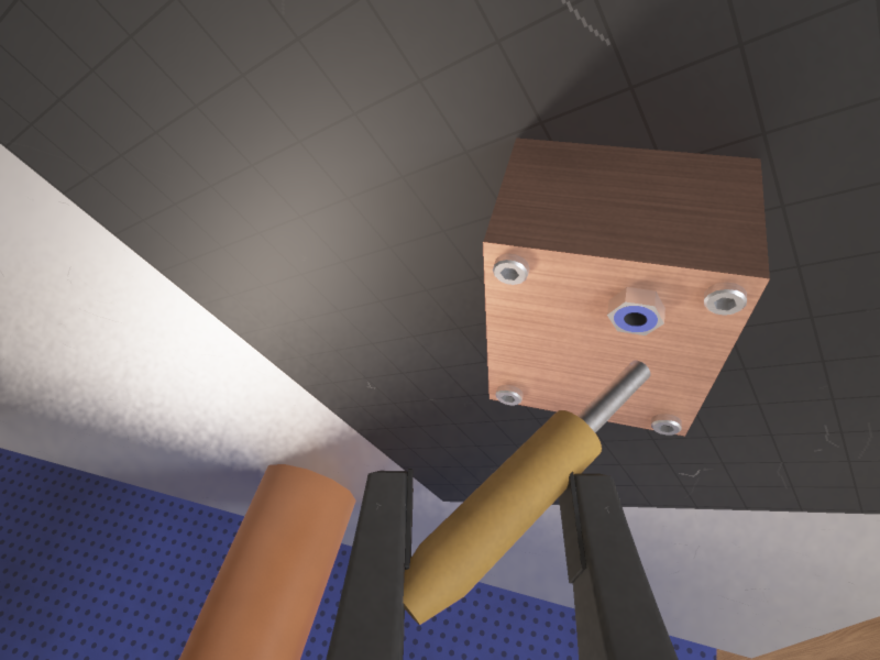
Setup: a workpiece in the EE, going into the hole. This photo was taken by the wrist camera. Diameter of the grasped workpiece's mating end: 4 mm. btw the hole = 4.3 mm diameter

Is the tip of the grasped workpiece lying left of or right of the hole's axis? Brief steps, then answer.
Leading end at (642, 367), hole at (635, 319)
Gap along the axis ≈ 11.5 mm
Pushed straight in, it lands at (646, 316)
Its miss has a component of 10.9 px right
Scale that way ≈ 5.65 px/mm
Offset = 10.9 / 5.65 = 1.9 mm
So: right
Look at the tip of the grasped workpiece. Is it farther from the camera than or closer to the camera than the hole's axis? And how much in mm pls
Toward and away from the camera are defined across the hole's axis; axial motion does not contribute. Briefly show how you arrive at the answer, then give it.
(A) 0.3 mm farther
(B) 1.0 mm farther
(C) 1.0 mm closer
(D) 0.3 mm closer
Leading end at (642, 367), hole at (635, 319)
Gap along the axis ≈ 11.5 mm
Pushed straight in, it lands at (646, 316)
Its miss has a component of 3.3 px closer to the camera
Scale that way ≈ 3.39 px/mm
Offset = 3.3 / 3.39 = 1.0 mm
So: C
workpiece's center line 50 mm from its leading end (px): (434, 577)
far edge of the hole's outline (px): (634, 326)
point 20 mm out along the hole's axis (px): (626, 410)
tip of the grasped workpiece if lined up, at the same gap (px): (630, 369)
